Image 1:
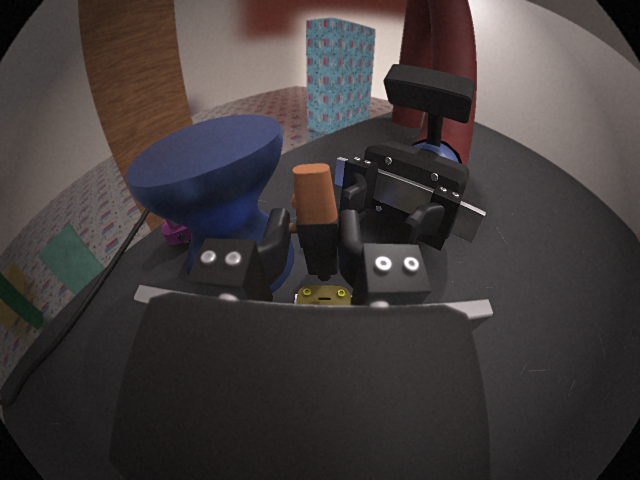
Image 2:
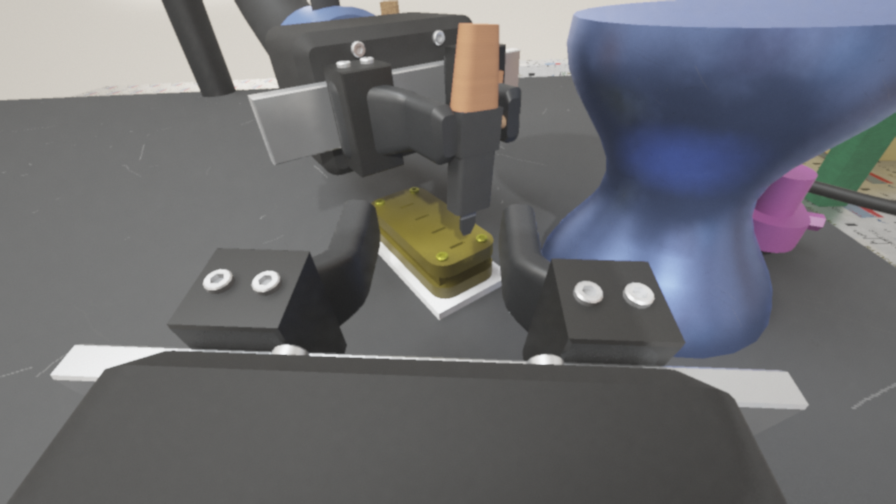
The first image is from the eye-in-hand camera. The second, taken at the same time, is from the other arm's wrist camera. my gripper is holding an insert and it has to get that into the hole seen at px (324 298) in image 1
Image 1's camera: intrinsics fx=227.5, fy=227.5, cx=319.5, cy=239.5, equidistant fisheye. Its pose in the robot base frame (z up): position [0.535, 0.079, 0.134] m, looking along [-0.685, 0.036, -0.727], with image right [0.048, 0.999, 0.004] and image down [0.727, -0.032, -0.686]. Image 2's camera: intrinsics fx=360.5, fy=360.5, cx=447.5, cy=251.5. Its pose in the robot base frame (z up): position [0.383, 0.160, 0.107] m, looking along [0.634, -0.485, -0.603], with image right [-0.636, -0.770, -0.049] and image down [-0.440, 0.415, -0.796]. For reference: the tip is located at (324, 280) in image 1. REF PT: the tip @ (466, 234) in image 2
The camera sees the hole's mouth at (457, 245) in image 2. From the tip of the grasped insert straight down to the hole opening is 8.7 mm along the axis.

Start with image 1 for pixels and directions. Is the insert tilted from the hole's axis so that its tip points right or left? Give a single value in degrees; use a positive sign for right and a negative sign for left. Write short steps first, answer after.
Tip at (324, 280)
50 mm back along its center line: (315, 208)
If it were straight, that would be at (327, 208)
The difference has a component of 11.5 px left
At about 2.62 px/mm, that's 11.5 / 2.62 = 4.4 mm
Its top leans asin(4.4 / 50) = 5° that way, so its tip points right
=> 5
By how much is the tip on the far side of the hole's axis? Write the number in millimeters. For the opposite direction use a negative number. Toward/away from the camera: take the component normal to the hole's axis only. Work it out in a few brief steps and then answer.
Image 1: tip at (324, 280), hole at (324, 298)
Image 2: tip at (466, 234), hole at (457, 245)
Let g be the gap along the axis, d the offset away from image 1's camera, and s the offset to the right in image 1
s ≈ -0.2 mm
In image 1 it looks 9.9 mm out along the axis: 0.48 g + 0.88 d = 9.9
In image 2 it looks 3.9 mm out along the axis: 0.81 g - 0.49 d - 0.33 s = 3.9
Solving: g = 8.7 mm, d = 6.5 mm
=> 6.5
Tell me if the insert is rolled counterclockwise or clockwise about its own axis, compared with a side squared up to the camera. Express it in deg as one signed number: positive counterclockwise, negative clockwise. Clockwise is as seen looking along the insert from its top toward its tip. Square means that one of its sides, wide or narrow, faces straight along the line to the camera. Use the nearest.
-7
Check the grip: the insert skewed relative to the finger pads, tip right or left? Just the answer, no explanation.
Right
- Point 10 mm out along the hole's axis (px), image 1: (324, 289)
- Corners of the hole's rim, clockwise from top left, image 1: (318, 297), (330, 297), (330, 300), (317, 299)
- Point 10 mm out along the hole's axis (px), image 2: (456, 224)
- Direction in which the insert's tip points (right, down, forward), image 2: [-0.02, 0.83, 0.56]
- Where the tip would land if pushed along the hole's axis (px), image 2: (467, 252)
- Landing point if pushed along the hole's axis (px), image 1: (324, 288)
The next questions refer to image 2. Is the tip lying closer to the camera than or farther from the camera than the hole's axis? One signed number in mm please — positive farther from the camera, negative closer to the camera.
-5.3
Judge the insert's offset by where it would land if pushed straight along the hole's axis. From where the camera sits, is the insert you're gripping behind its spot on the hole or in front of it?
In front
